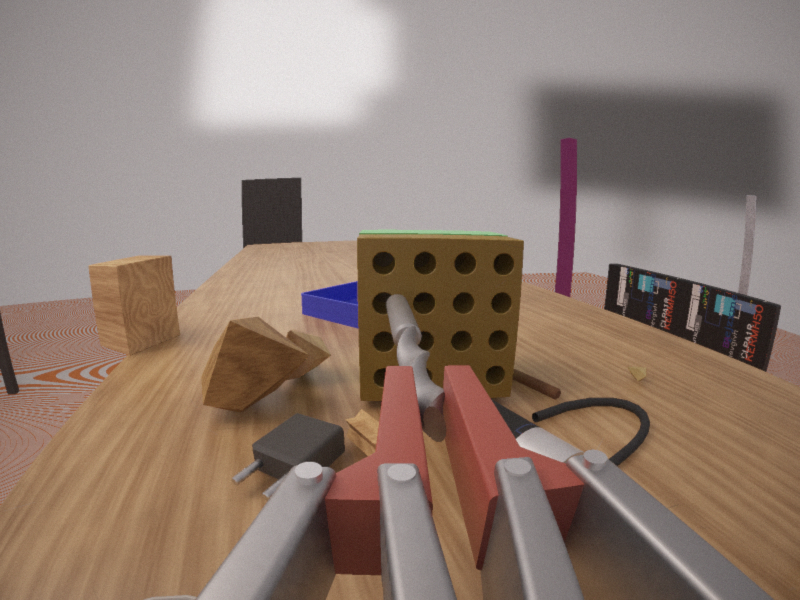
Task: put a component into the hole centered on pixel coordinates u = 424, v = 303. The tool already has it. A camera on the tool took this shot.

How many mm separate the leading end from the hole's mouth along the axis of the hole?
Unclear from nearly end-on: probably 0 to 6 mm. A side view would settle it.
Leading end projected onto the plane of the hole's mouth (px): (396, 303)
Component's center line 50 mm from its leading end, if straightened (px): (401, 330)
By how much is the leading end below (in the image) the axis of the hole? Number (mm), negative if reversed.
0
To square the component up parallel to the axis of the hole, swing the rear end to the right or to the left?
Left
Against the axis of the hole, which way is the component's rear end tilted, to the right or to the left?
Right
